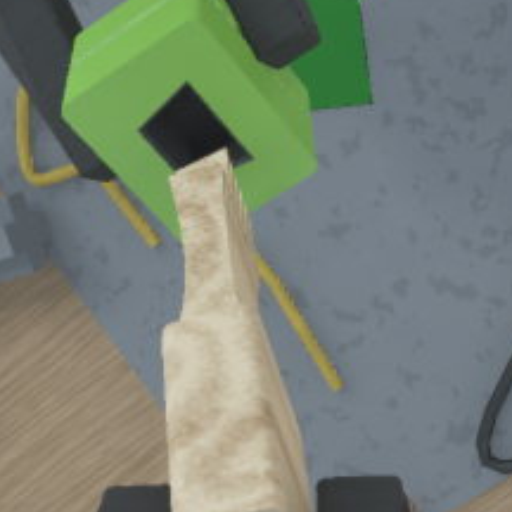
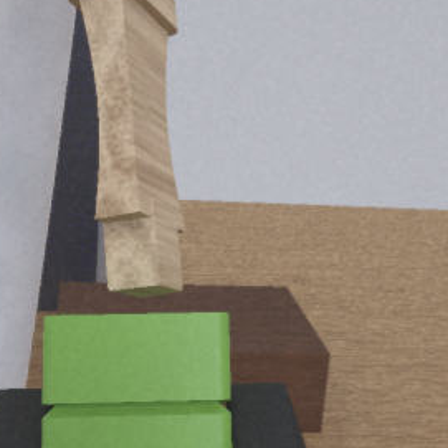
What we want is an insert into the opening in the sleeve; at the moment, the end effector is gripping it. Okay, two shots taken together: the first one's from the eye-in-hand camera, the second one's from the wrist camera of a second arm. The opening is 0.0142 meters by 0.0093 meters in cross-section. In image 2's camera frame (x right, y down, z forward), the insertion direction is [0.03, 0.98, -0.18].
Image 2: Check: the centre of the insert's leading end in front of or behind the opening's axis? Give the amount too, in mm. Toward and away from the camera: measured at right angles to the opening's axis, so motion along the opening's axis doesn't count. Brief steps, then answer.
Image 2: tip at [148, 291], opening at [141, 325]
Image 1: tip at [211, 190], opening at [192, 140]
Let g be the gap along the axis, d the offset away from image 2's camera, and s the offset to the right in image 2
s ≈ 1.0 mm
In image 2 it looks 5.3 mm out along the axis: 0.99 g - 0.1 d = 5.3
In image 1 it looks 7.0 mm out along the axis: 0.5 g + 0.64 d + 0.59 s = 7.0
Solving: g = 5.9 mm, d = 5.4 mm
=> Behind, 5.4 mm
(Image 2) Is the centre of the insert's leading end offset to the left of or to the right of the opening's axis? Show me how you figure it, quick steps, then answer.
Tip at [148, 291], opening at [141, 325]
Gap along the axis ≈ 5.9 mm
Pushed straight in, it lands at [148, 329]
Its miss has a component of 6.9 px to the right
Scale that way ≈ 6.7 px/mm
Offset = 6.9 / 6.7 = 1.0 mm
=> Right
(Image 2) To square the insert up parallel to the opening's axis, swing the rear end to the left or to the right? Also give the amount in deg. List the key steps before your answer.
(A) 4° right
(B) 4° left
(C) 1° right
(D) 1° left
Tip at [148, 291]
30 mm back along its center line: [133, 106]
If it were straight, that would be at [147, 106]
The difference has a component of 13.9 px to the left
At about 6.28 px/mm, that's 13.9 / 6.28 = 2.2 mm
Its rear end leans asin(2.2 / 30) = 4° that way, so its tip points to the right
=> A
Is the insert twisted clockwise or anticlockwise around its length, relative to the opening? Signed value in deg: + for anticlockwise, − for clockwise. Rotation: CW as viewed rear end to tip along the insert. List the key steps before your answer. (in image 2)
Across its tip, its midline runs from [126, 294] to [170, 288]
Matched to the opening, that would run from [124, 293] to [172, 289]
So it's rolled about 21° clockwise
=> -21
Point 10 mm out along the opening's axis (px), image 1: [191, 176]
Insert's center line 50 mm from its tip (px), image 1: [236, 411]
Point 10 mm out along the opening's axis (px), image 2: [141, 258]
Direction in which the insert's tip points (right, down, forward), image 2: [0.10, 0.98, -0.18]
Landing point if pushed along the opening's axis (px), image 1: [211, 169]
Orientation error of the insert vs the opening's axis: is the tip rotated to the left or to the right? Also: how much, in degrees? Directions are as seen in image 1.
Left, 3°
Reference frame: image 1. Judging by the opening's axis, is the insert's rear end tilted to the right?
Yes
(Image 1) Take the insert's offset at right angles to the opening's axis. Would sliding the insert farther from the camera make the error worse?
Yes
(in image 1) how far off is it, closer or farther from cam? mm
farther, 4.7 mm
